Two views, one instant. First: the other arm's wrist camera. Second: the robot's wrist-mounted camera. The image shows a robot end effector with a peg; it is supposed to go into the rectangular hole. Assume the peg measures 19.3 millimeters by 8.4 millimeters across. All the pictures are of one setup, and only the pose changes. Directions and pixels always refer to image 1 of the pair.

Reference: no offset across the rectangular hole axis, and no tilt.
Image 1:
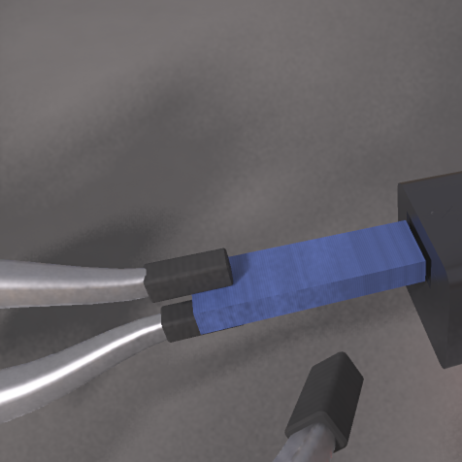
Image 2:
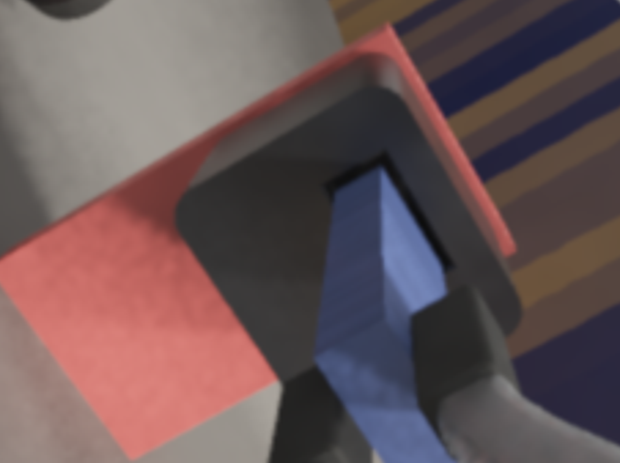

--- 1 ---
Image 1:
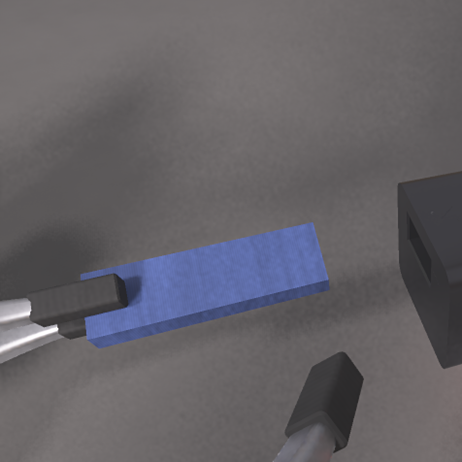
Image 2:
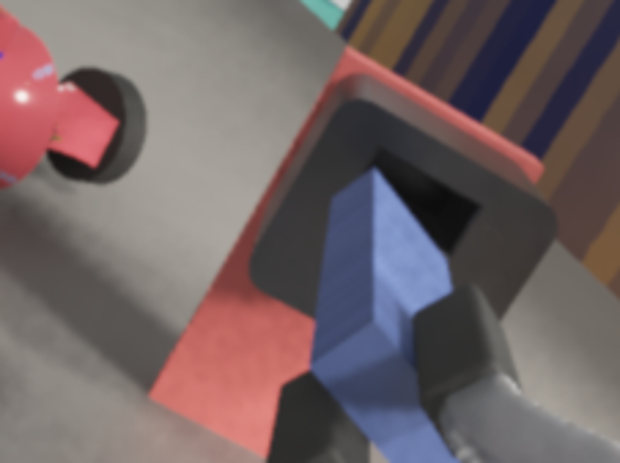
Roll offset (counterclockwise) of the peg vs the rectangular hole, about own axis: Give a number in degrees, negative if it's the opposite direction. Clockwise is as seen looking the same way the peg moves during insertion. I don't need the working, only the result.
-22.5
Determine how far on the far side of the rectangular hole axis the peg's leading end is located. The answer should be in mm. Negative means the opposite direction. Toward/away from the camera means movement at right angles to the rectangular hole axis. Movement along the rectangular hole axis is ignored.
4.8
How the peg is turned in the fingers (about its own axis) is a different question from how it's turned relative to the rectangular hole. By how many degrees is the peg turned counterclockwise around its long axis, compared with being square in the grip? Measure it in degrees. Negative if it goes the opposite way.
6.4
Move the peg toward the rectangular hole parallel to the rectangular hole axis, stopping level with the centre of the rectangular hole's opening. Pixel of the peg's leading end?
(411, 236)

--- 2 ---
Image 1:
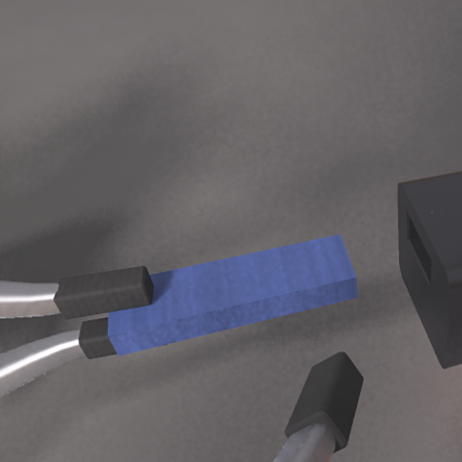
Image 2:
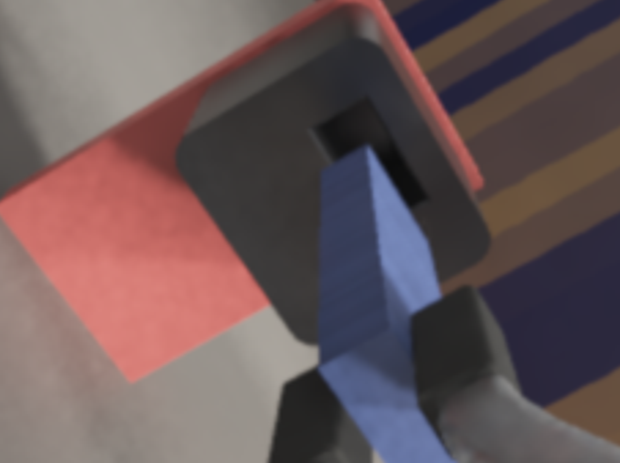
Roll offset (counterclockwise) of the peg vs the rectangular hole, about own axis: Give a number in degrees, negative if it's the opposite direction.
0.0
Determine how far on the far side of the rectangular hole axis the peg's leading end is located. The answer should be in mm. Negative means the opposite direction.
0.0
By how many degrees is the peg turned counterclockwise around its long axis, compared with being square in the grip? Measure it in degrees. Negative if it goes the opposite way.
0.0
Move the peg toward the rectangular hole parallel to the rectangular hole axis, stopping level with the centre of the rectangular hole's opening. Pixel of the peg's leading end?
(418, 249)

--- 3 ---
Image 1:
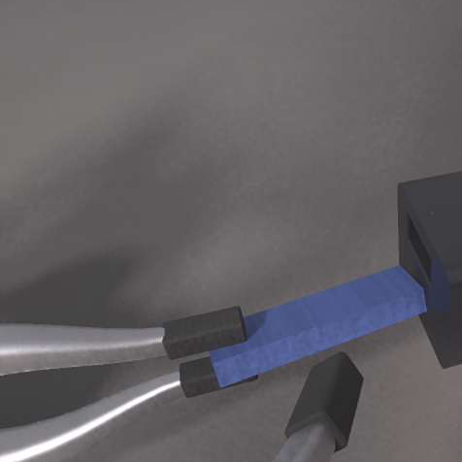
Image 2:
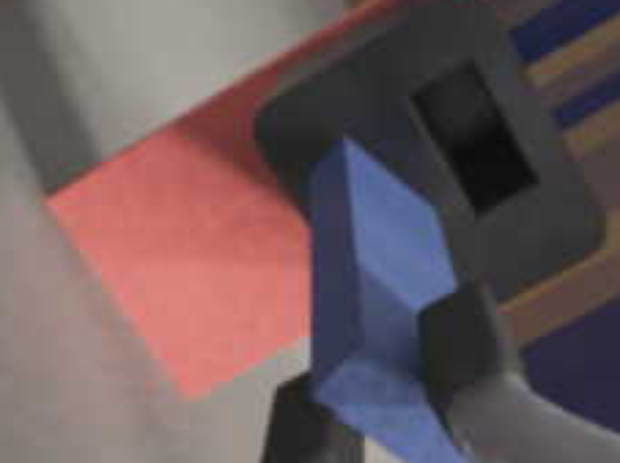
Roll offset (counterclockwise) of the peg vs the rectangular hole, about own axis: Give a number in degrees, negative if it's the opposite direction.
17.9
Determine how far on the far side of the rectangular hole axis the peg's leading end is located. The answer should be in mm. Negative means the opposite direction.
13.5
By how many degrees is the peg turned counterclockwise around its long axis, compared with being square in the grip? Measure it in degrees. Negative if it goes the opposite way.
17.9
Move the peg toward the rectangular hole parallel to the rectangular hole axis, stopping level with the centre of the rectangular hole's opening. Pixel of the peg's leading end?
(417, 286)

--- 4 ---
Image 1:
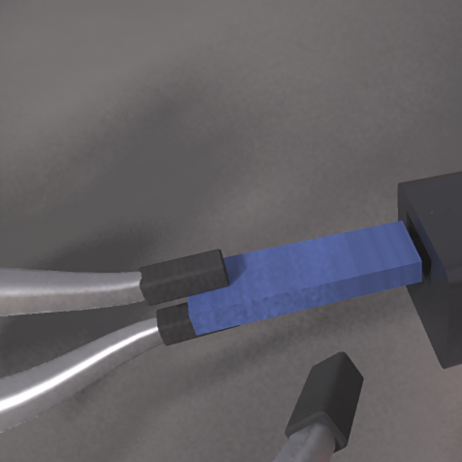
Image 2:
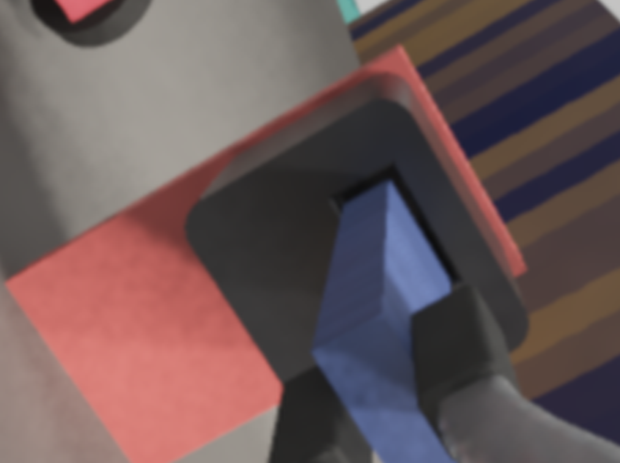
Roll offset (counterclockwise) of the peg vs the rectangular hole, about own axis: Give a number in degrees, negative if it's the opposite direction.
0.0
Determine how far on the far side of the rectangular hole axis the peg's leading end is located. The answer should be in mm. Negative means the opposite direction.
-0.1
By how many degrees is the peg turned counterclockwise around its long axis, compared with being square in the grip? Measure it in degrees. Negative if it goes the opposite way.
0.0
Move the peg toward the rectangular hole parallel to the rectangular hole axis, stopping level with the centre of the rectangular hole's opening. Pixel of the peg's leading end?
(418, 248)

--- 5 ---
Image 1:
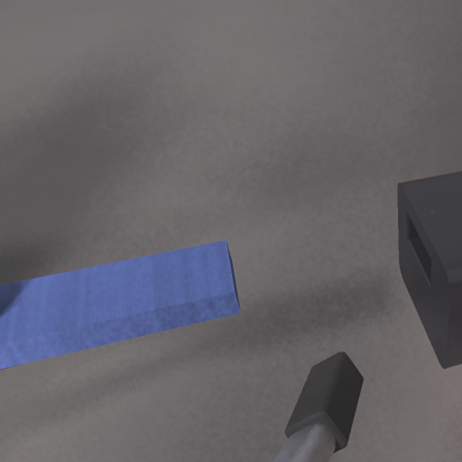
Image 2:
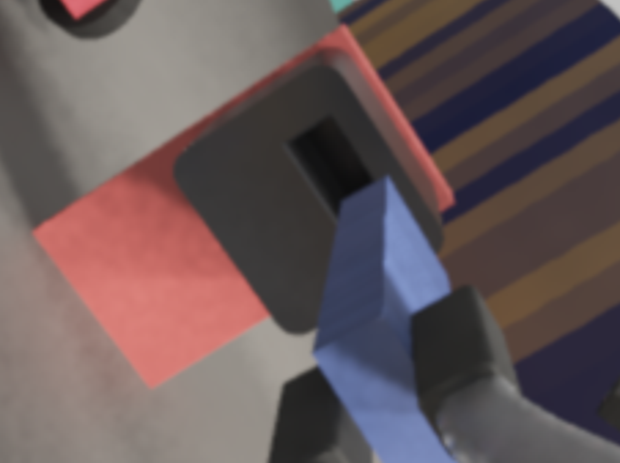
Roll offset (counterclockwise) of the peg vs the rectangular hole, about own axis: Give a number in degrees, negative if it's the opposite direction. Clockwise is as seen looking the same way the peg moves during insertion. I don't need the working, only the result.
-2.3
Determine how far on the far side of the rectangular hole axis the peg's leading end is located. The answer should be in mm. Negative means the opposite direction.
-11.7
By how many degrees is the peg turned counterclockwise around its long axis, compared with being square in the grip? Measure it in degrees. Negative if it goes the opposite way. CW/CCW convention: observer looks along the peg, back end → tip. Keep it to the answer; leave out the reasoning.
0.0
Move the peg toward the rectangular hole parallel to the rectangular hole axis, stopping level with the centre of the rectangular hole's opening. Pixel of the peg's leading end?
(424, 234)
